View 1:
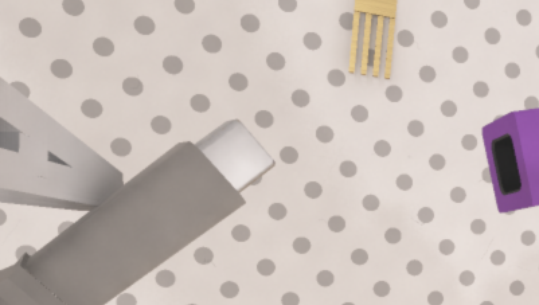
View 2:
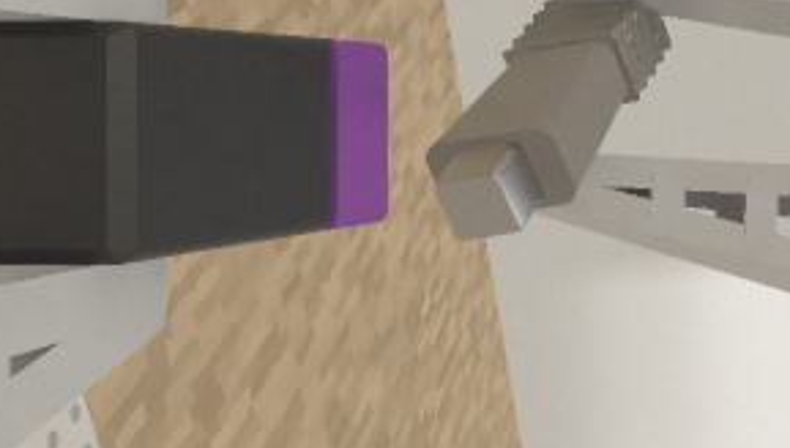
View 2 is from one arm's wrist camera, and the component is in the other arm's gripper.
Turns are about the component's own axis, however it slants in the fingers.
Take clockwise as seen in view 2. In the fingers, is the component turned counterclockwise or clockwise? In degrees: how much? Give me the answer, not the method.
counterclockwise, 10.0°
